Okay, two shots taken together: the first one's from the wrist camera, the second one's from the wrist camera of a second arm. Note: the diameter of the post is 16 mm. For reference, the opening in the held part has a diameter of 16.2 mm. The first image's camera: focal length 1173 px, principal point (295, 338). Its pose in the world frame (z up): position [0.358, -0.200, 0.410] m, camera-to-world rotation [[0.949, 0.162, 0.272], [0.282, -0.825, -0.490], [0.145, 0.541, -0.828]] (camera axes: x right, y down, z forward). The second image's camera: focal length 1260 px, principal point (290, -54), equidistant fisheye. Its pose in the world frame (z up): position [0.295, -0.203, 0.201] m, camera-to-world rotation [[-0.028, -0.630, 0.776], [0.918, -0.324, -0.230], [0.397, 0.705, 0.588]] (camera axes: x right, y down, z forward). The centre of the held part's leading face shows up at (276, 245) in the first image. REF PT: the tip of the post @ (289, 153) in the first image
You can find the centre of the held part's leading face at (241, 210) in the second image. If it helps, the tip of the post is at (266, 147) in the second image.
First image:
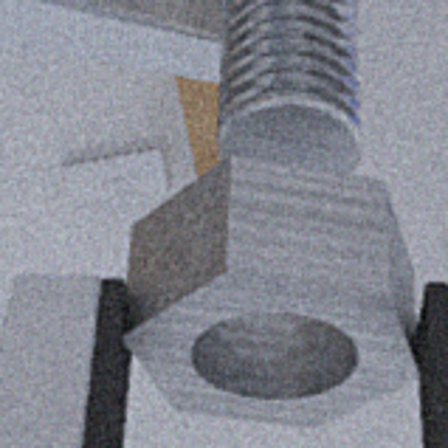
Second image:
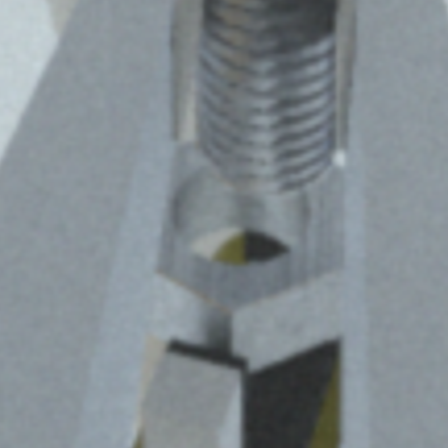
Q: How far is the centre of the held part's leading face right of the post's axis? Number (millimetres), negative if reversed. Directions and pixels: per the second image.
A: -2.7

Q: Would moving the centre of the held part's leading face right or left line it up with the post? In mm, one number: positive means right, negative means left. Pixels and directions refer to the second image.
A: 2.7

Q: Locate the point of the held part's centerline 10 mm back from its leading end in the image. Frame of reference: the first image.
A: (275, 327)

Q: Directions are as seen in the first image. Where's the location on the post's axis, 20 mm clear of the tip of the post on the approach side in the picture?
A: (288, 311)

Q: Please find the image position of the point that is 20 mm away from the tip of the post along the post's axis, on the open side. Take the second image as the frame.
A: (262, 257)

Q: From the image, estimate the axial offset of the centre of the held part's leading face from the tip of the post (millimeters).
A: 10.3

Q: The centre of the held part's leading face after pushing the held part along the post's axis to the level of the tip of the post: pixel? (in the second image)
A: (242, 150)

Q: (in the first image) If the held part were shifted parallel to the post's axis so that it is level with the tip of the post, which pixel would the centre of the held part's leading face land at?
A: (277, 168)
